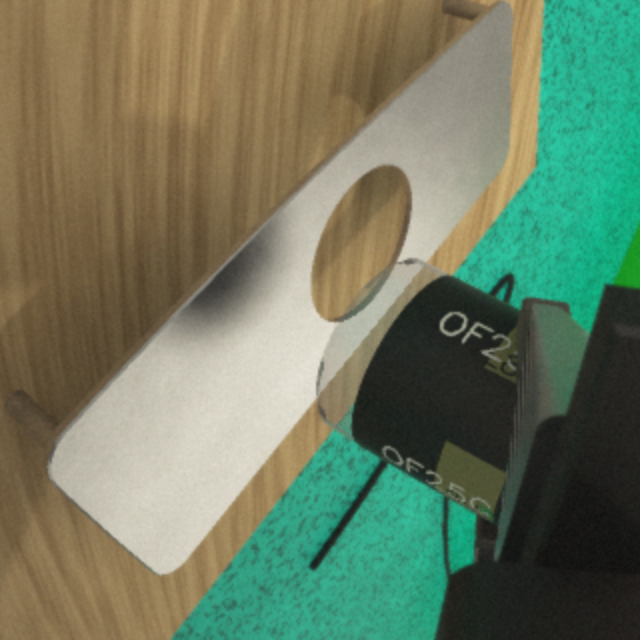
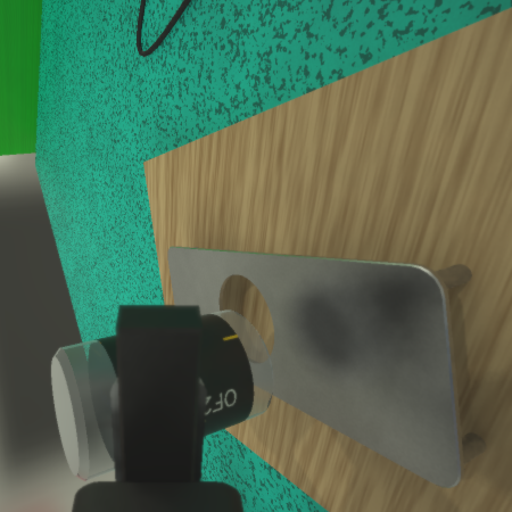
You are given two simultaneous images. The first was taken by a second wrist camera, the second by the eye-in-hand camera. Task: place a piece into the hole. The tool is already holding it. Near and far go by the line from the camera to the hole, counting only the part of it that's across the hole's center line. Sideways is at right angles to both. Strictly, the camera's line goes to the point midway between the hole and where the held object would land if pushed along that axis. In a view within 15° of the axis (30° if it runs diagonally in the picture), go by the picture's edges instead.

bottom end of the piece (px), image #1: x=369, y=339
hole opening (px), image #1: x=364, y=245
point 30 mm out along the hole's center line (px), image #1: x=485, y=300
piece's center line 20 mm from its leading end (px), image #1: x=460, y=390
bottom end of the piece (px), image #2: x=242, y=360
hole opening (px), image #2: x=244, y=318
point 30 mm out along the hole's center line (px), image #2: x=179, y=338
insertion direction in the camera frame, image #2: [0.90, -0.17, 0.41]
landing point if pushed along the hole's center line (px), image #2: x=283, y=345
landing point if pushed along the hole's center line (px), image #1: x=295, y=299
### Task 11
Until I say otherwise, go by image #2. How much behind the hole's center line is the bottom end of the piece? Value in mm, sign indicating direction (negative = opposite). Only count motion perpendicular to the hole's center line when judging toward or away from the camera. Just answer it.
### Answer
-18.5
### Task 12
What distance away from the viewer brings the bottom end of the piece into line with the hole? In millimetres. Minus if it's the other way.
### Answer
18.5
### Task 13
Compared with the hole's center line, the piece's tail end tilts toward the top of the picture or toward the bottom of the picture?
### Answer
up
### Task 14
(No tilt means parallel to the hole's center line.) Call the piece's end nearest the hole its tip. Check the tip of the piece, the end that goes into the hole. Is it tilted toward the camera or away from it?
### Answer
Away from it
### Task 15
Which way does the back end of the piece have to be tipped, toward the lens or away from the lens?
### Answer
Away from the lens
